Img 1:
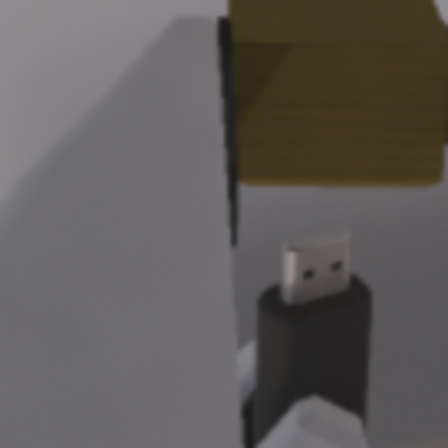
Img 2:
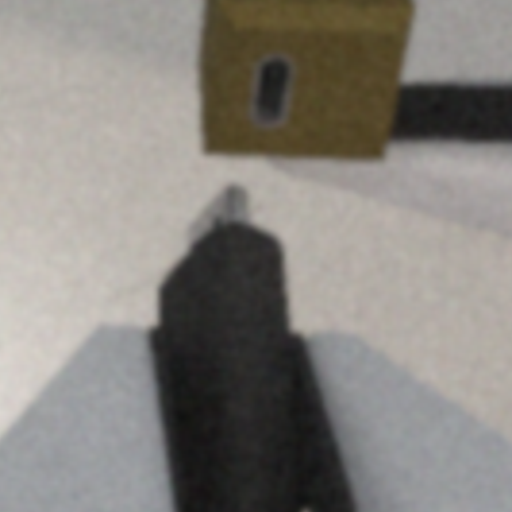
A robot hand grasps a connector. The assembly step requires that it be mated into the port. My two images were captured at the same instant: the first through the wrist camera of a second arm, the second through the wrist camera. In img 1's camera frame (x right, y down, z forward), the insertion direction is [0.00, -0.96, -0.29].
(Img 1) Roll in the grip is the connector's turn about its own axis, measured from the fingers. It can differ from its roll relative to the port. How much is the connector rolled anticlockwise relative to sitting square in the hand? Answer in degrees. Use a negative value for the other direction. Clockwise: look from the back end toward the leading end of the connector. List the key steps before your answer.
Across its leading end, its midline runs from (285, 247) to (348, 229)
Square in the fingers, that would run from (280, 237) to (354, 238)
So it's rolled about 28° clockwise
Answer: -28
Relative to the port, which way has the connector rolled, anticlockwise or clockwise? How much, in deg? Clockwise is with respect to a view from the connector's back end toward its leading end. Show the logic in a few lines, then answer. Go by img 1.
Across its leading end, its midline runs from (285, 247) to (348, 229)
Matched to the port, that would run from (280, 237) to (354, 238)
So it's rolled about 28° clockwise
Answer: Clockwise, 28°
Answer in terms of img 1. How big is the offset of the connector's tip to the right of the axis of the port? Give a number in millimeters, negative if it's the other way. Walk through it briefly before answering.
Leading end at (317, 238), port at (320, 134)
Gap along the axis ≈ 15.8 mm
Pushed straight in, it lands at (322, 109)
Its miss has a component of 1.6 px to the right
Scale that way ≈ 9.54 px/mm
Offset = 1.6 / 9.54 = 0.2 mm
Answer: 0.2
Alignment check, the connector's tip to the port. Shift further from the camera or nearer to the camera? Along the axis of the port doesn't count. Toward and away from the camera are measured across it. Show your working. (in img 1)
Img 1: leading end at (317, 238), port at (320, 134)
Img 2: leading end at (216, 211), port at (271, 91)
Let g be the gap along the axis, d the offset away from img 1's camera, and s the offset to the right in img 1
s ≈ 0.2 mm
In img 1 it looks 11.3 mm out along the axis: 0.89 g - 0.45 d = 11.3
In img 2 it looks -6.0 mm across the axis (right is positive): -1.0 d - 0.07 s = -6.0
Solving: g = 15.7 mm, d = 6.0 mm
Answer: Nearer
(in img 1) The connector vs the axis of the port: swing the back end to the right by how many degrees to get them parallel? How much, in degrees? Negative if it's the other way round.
0
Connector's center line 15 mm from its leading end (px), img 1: (312, 354)
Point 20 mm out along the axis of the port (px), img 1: (313, 301)
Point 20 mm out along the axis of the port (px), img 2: (285, 241)
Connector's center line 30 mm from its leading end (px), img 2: (231, 482)
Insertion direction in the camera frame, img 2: [0.05, -0.69, 0.72]
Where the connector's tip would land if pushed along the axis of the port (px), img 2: (209, 95)
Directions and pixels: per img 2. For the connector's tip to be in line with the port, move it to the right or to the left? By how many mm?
Right, 6.1 mm
